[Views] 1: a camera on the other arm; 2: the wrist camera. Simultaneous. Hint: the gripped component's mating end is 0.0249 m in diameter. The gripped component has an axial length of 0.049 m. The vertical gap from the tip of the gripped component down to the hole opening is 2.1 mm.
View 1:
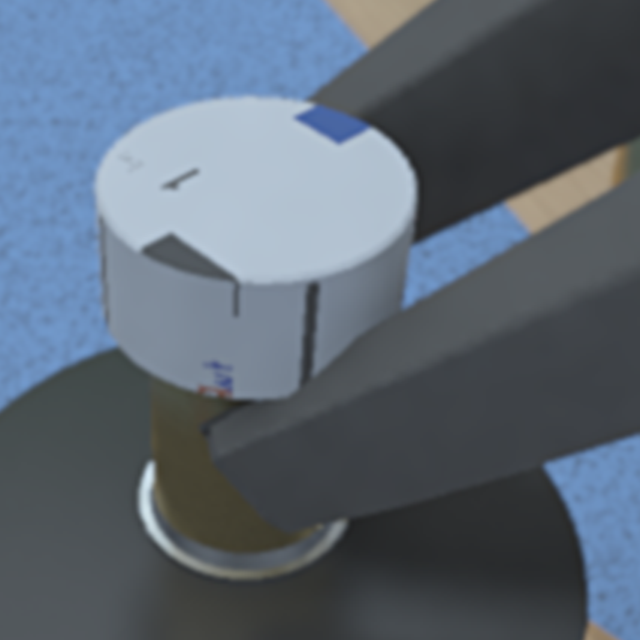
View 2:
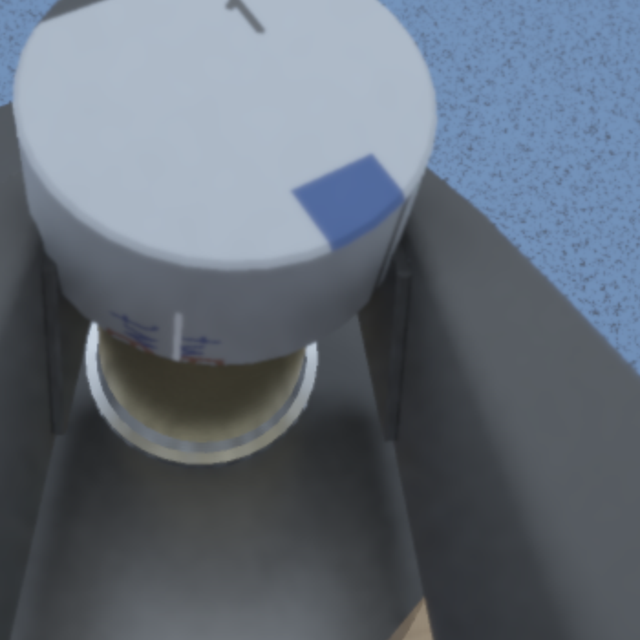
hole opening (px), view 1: [244, 494]
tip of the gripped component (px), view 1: [244, 485]
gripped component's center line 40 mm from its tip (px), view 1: [253, 244]
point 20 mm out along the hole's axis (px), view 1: [246, 392]
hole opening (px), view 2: [201, 350]
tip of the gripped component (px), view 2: [201, 342]
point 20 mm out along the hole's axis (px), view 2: [199, 263]
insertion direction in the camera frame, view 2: [0.01, 0.65, 0.76]
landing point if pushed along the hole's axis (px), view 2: [201, 350]
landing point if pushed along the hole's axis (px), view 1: [244, 494]
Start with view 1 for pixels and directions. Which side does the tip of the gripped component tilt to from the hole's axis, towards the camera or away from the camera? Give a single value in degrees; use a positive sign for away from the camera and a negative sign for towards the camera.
-3
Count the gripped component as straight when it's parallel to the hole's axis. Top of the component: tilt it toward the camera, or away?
Toward
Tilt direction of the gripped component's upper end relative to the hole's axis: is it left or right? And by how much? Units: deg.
right, 1°
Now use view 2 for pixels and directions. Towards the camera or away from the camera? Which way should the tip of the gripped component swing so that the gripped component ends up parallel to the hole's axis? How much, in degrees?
towards, 2°
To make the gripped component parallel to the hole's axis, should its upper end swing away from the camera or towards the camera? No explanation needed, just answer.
away
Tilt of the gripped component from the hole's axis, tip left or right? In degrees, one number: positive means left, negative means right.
3
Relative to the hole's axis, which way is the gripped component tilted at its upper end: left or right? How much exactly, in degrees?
right, 3°
